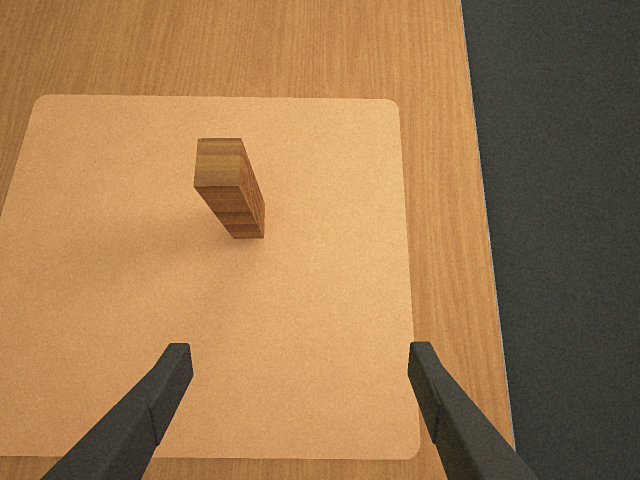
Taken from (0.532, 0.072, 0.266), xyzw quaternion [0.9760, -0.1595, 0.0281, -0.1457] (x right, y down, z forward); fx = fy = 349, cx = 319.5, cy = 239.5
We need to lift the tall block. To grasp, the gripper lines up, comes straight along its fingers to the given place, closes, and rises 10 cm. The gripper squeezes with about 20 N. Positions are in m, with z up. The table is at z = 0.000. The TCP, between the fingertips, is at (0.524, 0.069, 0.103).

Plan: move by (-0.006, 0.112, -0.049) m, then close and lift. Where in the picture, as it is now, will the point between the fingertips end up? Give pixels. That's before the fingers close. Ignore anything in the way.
(244, 191)

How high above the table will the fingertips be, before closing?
0.054 m

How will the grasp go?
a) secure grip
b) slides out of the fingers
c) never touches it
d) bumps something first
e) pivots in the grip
a

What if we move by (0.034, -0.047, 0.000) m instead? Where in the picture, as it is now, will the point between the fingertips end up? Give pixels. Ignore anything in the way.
(413, 445)

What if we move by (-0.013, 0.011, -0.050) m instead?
(277, 345)

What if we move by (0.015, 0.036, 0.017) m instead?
(306, 263)

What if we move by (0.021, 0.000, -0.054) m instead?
(338, 344)

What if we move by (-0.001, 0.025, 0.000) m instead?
(281, 306)

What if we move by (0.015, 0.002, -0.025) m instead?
(328, 343)

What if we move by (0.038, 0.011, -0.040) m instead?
(360, 315)

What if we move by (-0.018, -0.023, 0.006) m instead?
(273, 431)
